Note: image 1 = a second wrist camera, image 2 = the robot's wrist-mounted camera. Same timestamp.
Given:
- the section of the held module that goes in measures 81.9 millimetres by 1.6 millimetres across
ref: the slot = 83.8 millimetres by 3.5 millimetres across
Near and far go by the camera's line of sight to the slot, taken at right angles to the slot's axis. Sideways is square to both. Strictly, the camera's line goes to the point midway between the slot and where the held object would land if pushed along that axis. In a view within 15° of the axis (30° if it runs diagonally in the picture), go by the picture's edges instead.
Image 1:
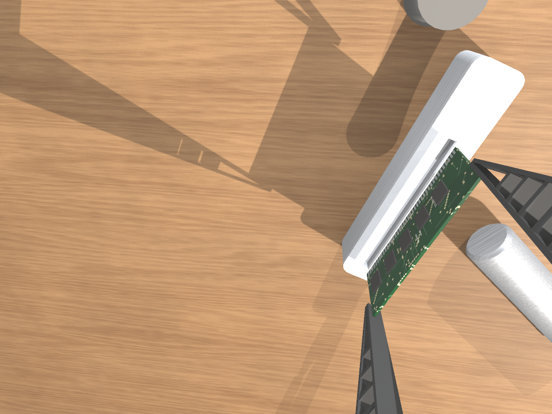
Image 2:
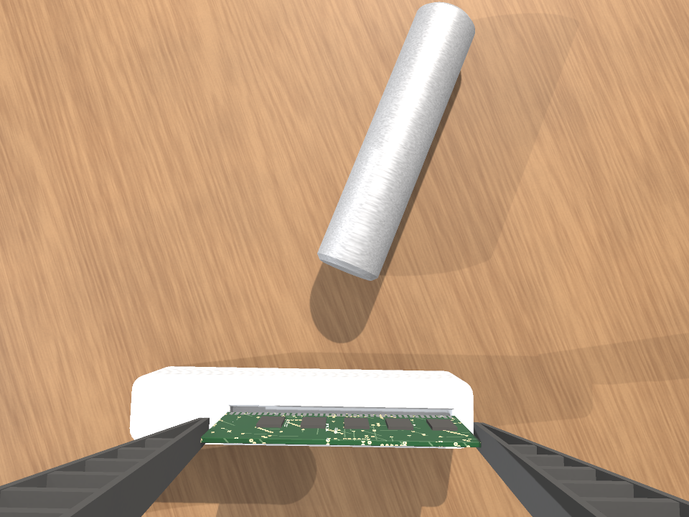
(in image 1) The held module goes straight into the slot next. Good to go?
Yes. It's lined up and straight, so guide it straight in.
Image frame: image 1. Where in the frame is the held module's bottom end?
[407, 217]
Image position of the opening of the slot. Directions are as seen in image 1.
[404, 210]
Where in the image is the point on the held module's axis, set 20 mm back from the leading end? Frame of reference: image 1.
[415, 238]
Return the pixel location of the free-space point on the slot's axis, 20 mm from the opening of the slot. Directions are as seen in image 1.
[411, 230]
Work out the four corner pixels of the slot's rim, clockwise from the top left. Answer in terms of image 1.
[448, 139], [455, 142], [367, 268], [362, 266]
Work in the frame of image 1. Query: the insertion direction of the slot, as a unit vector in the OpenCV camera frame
[0.12, -0.47, 0.88]
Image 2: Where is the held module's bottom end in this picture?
[341, 416]
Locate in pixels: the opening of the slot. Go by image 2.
[341, 413]
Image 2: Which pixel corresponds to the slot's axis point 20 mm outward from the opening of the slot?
[340, 426]
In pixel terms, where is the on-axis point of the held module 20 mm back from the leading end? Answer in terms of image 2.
[341, 430]
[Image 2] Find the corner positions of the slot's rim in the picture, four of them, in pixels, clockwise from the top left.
[229, 406], [452, 410], [452, 419], [229, 416]
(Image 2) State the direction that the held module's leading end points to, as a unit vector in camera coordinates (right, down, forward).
[-0.01, 0.10, 1.00]
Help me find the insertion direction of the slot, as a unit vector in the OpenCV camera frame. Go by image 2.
[-0.01, 0.10, 1.00]
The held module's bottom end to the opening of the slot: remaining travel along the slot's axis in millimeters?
7 mm
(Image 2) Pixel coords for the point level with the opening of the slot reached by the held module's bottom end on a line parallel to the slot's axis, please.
[341, 411]
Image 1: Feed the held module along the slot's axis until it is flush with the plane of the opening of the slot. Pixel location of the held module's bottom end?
[405, 210]
